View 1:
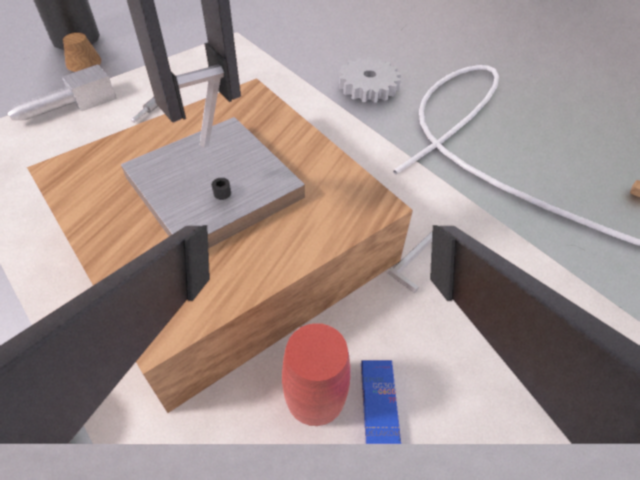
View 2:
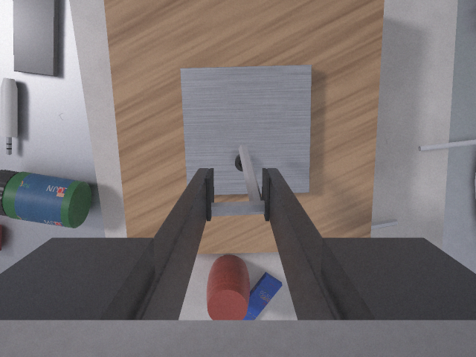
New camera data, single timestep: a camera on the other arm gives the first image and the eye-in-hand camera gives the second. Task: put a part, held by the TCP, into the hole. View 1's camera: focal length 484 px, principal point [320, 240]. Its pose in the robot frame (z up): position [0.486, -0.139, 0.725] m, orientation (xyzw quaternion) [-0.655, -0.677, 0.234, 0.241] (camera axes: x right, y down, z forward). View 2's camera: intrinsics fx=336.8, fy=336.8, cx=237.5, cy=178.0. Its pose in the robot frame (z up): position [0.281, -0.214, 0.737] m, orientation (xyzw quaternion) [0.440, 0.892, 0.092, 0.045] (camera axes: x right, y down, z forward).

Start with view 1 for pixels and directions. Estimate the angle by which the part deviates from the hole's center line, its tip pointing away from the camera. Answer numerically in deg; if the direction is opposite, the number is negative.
17

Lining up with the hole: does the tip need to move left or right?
Right

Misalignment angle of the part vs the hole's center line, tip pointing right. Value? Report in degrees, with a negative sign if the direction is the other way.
-12

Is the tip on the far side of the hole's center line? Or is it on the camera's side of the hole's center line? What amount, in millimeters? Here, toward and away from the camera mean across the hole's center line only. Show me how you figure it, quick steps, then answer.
Tip at [204, 143], hole at [220, 183]
Gap along the axis ≈ 19.3 mm
Pushed straight in, it lands at [210, 172]
Its miss has a component of 13.2 px away from the camera
Scale that way ≈ 1.29 px/mm
Offset = 13.2 / 1.29 = 10.2 mm
Answer: Far side, 10.2 mm
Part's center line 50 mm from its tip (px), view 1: [215, 73]
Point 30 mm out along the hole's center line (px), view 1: [211, 138]
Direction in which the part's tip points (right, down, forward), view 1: [-0.30, 0.41, 0.86]
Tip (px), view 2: [243, 148]
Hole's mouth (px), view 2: [243, 163]
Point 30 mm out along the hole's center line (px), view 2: [244, 173]
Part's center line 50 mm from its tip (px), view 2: [257, 206]
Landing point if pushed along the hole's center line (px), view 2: [242, 144]

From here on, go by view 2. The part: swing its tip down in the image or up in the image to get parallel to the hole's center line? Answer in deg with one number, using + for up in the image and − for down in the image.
-20

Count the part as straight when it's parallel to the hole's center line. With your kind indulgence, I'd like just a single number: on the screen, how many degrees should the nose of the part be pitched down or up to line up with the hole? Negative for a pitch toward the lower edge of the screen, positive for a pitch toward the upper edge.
-20°
